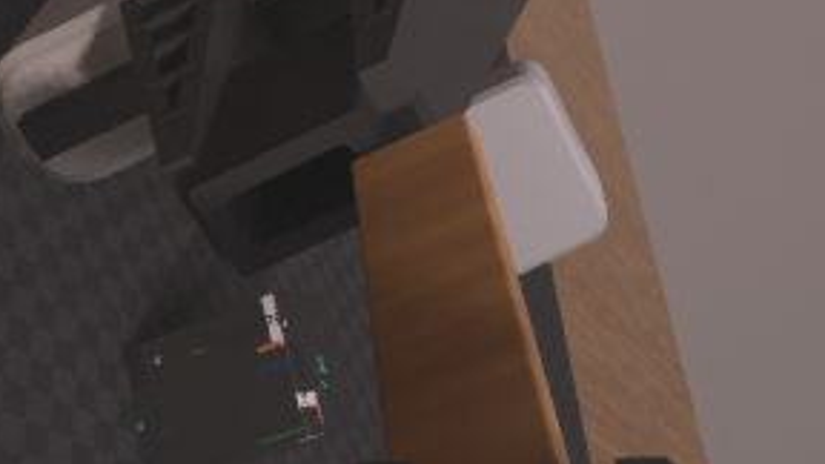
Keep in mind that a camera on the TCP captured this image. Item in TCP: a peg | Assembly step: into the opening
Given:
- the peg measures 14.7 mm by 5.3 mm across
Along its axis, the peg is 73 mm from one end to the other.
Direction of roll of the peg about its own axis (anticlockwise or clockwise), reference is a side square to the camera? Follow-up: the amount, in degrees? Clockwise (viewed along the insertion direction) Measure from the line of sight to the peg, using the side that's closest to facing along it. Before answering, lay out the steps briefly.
Across its leading end, its midline runs from (359, 178) to (472, 128)
Square to the camera, that would run from (354, 166) to (477, 140)
So it's rolled about 15° anticlockwise
Answer: 15° anticlockwise
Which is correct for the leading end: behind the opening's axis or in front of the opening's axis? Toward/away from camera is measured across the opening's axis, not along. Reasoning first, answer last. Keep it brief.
Leading end at (415, 153), opening at (300, 195)
Gap along the axis ≈ 1.7 mm
Pushed straight in, it lands at (415, 147)
Its miss has a component of 53.5 px toward the viewer
Scale that way ≈ 7.58 px/mm
Offset = 53.5 / 7.58 = 7.1 mm
Answer: In front
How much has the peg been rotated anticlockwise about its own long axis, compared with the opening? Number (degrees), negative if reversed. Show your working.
Across its leading end, its midline runs from (359, 178) to (472, 128)
Matched to the opening, that would run from (360, 180) to (472, 126)
So it's rolled about 2° clockwise
Answer: -2
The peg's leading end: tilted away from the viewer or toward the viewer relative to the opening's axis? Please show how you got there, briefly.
If it were straight, the peg would be seen about 26° from end-on
It's seen about 36° from end-on
Its tail end leans 36 - 26 = 10° away from the viewer, so its leading end points toward the viewer
Answer: Toward
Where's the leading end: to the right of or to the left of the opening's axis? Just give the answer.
Right
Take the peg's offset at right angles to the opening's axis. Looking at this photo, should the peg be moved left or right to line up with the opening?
It should be moved left.
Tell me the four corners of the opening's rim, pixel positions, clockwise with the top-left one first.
(222, 201), (348, 140), (377, 190), (252, 249)
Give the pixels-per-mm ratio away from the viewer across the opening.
7.5
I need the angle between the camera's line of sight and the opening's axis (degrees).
28
